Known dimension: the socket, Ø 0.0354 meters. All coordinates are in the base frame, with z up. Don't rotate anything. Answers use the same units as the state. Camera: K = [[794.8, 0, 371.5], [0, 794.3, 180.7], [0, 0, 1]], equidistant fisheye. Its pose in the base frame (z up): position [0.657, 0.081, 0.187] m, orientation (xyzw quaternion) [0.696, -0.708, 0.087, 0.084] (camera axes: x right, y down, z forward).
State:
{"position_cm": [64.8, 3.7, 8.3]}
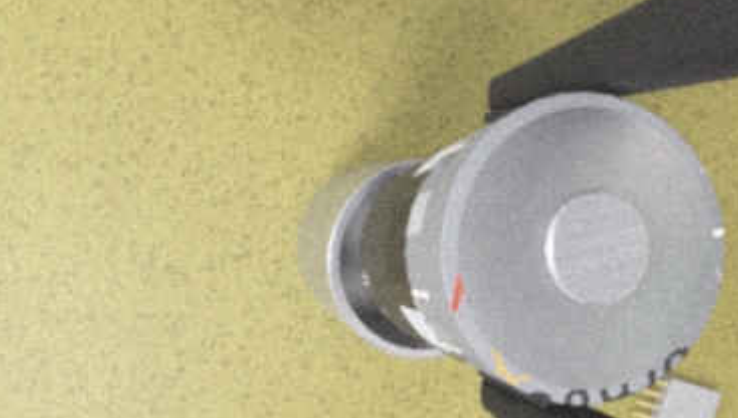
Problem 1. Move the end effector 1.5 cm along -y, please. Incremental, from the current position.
[0.0, -1.5, 0.0]
